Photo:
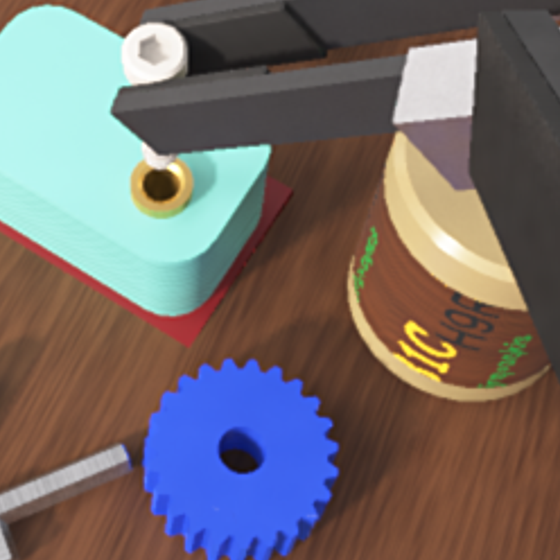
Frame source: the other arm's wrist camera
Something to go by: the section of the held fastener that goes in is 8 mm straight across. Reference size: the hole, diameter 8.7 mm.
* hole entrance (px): (161,182)
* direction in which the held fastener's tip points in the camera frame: [0.02, 0.46, 0.89]
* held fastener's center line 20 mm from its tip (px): (158,114)
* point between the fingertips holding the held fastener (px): (150,83)
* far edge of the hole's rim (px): (161,165)

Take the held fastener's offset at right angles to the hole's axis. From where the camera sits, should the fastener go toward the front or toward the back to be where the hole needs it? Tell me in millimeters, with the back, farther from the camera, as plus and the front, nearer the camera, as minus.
-3 mm

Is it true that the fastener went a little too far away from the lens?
Yes

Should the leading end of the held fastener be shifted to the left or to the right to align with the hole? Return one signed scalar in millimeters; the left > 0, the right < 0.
0
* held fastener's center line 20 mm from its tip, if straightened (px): (160,109)

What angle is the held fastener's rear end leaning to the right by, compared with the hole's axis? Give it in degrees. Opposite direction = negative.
-0.9
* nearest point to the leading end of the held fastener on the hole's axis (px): (161,165)

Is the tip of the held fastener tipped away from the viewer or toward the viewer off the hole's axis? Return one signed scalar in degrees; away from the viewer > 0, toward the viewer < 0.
+2.7

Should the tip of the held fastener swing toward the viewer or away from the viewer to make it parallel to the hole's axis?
toward
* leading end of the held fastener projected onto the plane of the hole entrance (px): (160,170)
